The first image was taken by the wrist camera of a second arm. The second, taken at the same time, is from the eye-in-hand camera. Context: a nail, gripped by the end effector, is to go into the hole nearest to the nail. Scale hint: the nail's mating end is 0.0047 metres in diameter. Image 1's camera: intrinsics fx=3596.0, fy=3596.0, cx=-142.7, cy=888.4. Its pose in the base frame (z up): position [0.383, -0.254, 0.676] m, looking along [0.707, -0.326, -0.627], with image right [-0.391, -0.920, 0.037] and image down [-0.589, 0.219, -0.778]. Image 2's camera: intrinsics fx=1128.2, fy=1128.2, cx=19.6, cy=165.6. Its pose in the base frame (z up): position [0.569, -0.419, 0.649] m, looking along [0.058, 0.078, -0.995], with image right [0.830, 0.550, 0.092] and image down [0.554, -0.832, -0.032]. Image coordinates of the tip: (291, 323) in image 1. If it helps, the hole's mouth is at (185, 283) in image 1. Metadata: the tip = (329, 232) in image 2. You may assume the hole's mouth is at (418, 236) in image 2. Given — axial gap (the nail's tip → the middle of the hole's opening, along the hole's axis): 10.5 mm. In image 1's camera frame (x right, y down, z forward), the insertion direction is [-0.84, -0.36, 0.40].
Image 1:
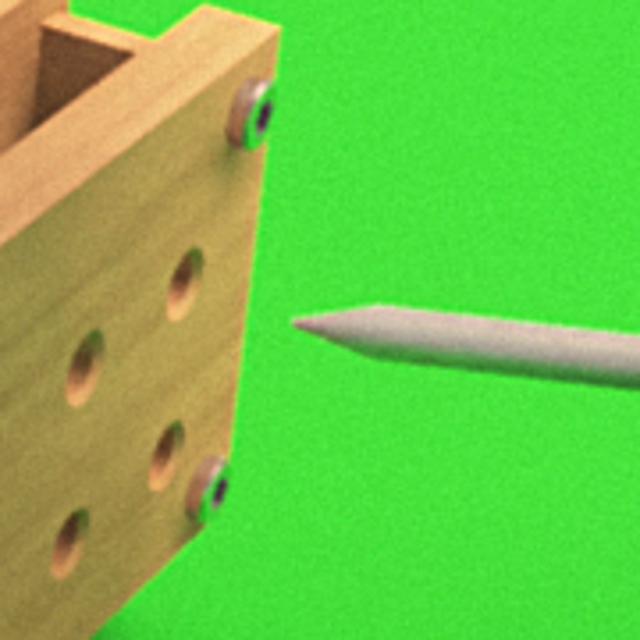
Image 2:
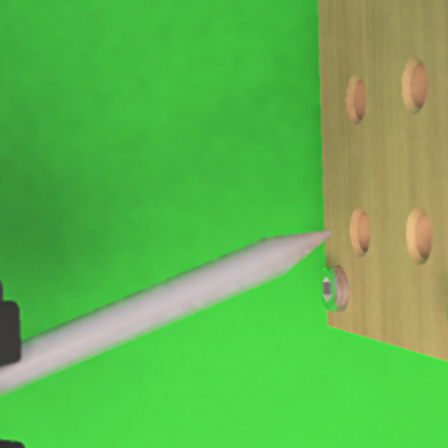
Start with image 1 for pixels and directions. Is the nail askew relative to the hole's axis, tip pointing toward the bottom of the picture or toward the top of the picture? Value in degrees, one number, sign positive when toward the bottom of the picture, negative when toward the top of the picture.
12
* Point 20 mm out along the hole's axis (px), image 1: (397, 354)
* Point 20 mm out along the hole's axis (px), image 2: (247, 240)

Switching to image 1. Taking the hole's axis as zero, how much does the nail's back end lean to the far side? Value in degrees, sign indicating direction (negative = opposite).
18

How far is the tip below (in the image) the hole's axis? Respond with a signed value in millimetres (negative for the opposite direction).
0.3
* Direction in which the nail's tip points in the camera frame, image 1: [-0.98, -0.14, 0.14]
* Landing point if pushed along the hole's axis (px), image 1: (181, 286)
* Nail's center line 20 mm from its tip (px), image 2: (169, 300)
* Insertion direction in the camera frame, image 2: [1.00, -0.02, 0.09]
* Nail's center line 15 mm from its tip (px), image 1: (471, 344)
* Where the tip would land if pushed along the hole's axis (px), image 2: (418, 230)

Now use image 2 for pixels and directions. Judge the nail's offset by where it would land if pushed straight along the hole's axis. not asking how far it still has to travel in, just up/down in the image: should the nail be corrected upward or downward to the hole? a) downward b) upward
a

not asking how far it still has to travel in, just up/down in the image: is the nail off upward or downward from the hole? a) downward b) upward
b
